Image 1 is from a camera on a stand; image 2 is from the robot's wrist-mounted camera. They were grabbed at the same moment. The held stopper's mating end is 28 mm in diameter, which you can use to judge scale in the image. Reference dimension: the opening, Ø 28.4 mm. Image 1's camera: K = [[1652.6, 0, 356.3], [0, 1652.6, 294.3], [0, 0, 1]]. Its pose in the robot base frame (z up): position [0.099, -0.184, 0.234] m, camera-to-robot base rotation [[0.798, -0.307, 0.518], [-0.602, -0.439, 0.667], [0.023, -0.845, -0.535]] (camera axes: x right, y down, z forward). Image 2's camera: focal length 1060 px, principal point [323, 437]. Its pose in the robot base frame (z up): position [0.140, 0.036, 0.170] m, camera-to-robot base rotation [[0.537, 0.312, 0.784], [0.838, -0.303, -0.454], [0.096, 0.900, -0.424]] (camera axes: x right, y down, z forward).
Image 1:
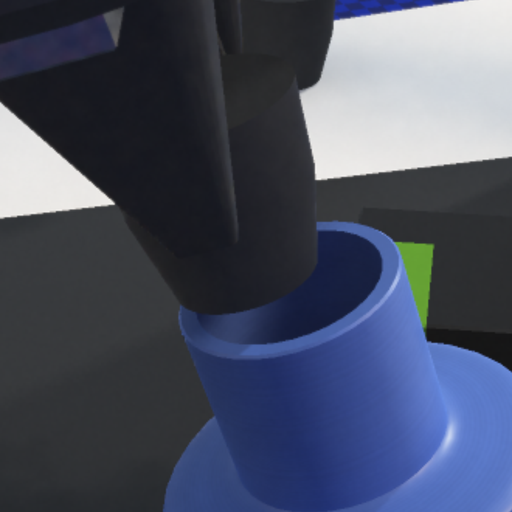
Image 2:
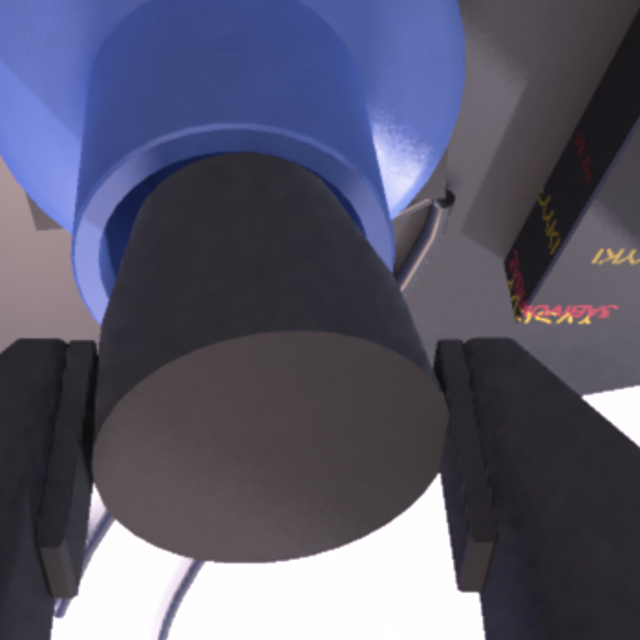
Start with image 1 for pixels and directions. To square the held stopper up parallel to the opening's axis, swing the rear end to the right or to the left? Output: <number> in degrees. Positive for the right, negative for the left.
-2

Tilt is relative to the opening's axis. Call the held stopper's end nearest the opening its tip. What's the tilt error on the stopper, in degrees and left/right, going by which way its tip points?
2° left

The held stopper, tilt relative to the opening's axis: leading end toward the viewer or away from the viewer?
toward

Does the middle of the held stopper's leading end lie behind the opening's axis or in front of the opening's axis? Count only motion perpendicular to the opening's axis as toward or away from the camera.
behind

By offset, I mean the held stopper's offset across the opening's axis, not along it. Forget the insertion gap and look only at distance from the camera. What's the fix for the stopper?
Move it toward the camera.

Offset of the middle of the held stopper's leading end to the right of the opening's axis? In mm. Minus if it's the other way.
-5.3
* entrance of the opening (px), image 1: [288, 285]
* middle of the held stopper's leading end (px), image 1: [246, 274]
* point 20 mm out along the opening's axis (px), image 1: [248, 169]
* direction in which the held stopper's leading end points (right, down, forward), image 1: [0.24, 0.84, 0.48]
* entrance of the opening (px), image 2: [235, 267]
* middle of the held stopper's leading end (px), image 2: [239, 244]
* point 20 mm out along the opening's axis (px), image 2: [243, 405]
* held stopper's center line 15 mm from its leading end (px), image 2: [257, 349]
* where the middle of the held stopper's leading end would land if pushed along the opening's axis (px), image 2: [238, 225]
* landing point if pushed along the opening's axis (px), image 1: [252, 291]
